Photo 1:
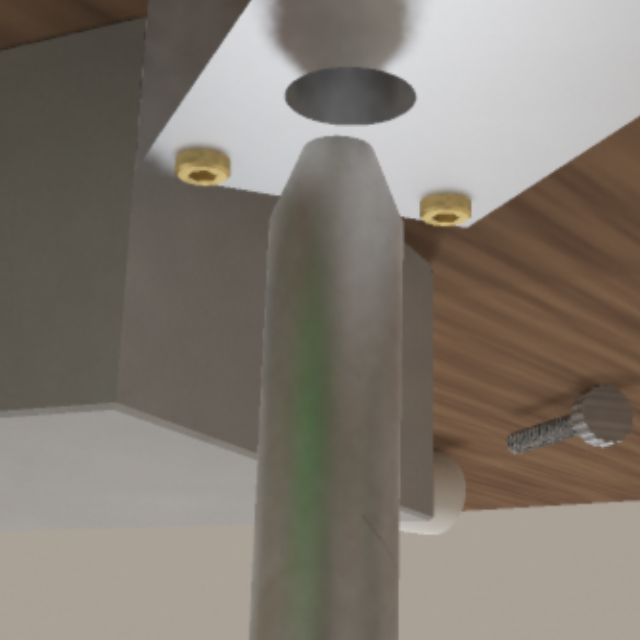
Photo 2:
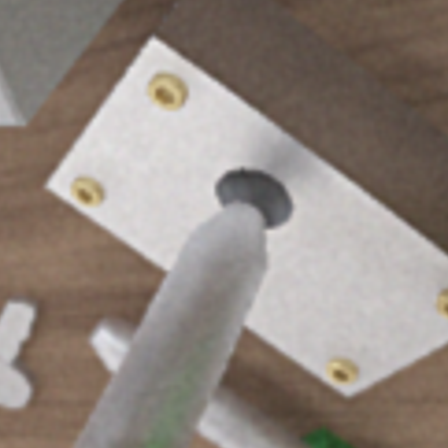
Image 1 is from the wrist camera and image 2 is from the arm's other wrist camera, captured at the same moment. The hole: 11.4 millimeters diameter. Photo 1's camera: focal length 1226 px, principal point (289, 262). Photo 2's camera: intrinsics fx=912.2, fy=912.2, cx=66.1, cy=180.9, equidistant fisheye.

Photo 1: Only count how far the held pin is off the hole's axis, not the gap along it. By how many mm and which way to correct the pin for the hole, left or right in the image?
1 mm right
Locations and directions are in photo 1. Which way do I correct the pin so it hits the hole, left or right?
right
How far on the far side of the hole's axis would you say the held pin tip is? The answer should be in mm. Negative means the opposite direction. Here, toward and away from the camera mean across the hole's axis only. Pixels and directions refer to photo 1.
0
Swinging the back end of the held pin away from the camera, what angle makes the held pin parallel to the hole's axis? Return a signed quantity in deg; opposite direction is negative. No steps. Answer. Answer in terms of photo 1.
0
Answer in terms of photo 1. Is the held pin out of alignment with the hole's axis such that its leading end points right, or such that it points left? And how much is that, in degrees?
0°
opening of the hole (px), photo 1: (350, 98)
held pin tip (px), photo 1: (338, 150)
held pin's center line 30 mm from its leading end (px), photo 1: (327, 507)
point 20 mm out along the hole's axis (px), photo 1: (346, 321)
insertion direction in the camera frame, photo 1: [0.03, -0.95, 0.32]
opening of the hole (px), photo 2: (253, 199)
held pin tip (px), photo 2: (243, 219)
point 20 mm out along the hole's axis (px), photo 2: (202, 307)
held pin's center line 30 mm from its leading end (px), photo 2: (156, 398)
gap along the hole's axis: 5 mm
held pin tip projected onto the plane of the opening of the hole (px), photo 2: (254, 194)
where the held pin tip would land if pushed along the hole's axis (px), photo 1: (339, 98)
